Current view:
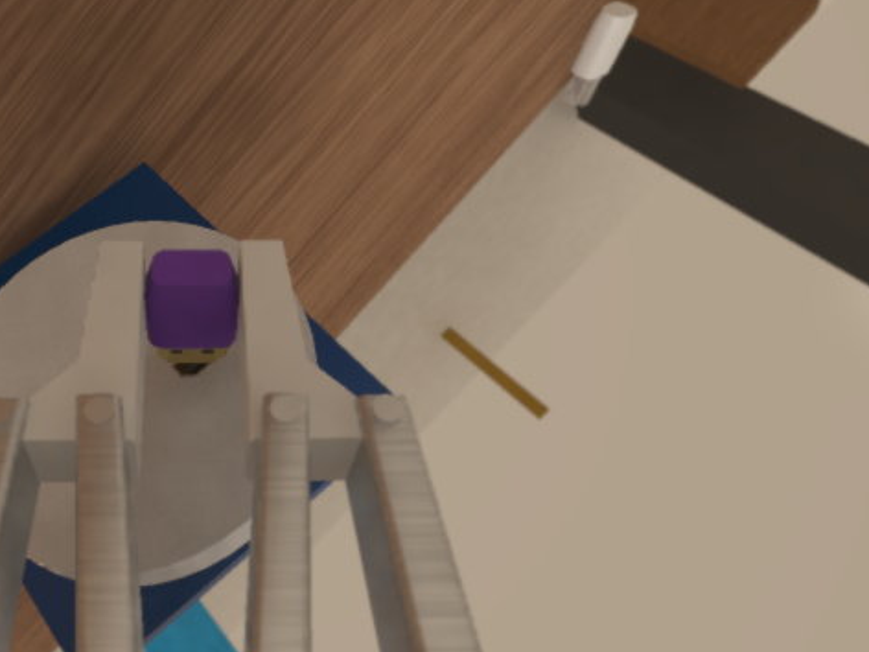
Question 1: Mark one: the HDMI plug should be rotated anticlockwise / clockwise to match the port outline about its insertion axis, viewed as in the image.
anticlockwise
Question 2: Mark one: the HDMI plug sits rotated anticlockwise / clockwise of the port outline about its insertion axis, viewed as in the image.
clockwise
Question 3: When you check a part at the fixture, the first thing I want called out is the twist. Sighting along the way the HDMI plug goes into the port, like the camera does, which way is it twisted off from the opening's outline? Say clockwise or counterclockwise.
clockwise
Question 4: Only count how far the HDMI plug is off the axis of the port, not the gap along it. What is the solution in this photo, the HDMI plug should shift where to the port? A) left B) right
B
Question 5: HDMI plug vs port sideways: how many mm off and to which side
2.8 mm, left
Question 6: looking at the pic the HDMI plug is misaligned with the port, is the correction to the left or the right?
to the right
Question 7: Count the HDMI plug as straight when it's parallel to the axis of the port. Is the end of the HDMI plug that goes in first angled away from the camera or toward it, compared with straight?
toward
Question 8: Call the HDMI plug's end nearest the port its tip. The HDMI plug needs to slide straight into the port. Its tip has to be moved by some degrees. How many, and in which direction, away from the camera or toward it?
2 degrees, away from the camera.
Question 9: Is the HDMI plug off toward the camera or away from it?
toward
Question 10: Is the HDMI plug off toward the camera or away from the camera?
toward the camera
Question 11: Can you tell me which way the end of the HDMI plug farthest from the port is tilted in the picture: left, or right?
Right
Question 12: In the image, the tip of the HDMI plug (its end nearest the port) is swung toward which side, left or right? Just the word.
left
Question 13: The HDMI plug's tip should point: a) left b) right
b
